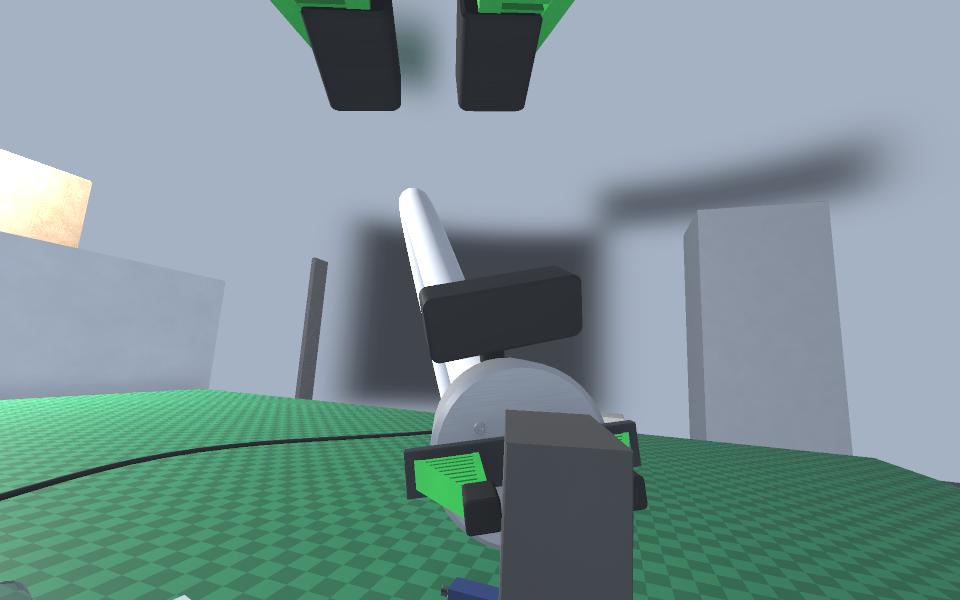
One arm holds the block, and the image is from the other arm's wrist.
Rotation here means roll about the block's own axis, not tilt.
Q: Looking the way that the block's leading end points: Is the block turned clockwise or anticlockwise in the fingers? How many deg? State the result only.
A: anticlockwise, 9°

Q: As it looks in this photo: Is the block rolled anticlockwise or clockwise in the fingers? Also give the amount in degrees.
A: clockwise, 9°

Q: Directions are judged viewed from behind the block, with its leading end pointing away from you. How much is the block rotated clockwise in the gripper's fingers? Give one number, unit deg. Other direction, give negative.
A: -9

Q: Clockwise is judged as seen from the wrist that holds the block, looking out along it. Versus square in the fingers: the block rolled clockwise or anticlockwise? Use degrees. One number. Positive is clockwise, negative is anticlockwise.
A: -9
